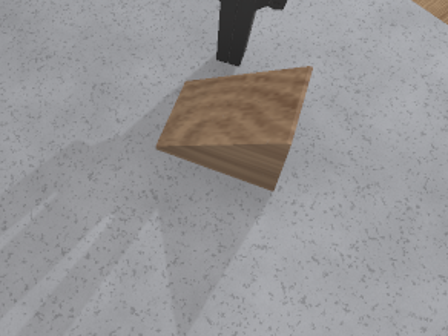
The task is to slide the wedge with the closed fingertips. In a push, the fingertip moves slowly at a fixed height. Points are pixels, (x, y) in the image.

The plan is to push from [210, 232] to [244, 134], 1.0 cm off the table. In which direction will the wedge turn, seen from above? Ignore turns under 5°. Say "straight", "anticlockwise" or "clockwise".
straight
